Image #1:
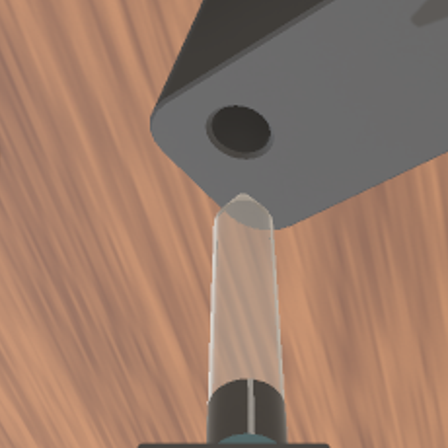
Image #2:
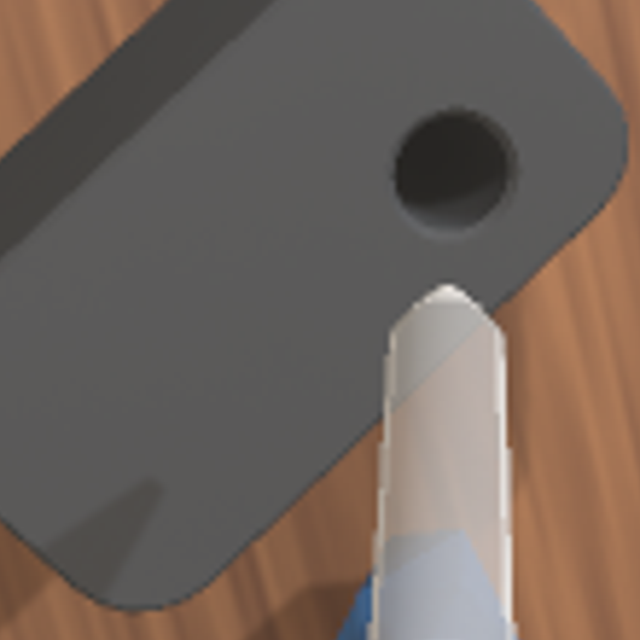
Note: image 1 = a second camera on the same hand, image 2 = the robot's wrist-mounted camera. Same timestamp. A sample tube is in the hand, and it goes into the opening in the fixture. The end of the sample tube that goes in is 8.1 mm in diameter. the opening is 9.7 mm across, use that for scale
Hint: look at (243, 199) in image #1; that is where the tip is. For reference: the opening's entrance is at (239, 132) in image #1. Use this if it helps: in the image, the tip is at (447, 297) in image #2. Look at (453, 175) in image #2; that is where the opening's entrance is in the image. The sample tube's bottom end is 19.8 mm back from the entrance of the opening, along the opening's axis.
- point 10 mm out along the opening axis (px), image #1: (225, 173)
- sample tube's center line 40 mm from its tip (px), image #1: (246, 383)
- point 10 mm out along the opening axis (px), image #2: (481, 201)
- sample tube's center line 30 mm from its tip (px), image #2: (443, 545)
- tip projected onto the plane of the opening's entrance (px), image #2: (396, 234)
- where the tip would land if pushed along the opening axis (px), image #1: (270, 113)

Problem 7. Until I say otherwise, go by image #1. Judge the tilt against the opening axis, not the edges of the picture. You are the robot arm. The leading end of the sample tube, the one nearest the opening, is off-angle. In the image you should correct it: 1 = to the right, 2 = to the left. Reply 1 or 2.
1

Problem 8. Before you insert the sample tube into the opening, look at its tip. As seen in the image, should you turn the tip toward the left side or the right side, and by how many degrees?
The right side, 9 degrees

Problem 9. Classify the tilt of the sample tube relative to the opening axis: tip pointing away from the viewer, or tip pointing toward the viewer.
away

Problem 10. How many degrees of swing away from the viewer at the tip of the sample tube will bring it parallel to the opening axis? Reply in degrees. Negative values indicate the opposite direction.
-17

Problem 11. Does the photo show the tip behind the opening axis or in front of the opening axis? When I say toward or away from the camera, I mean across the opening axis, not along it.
in front

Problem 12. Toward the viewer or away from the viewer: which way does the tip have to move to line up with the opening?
away
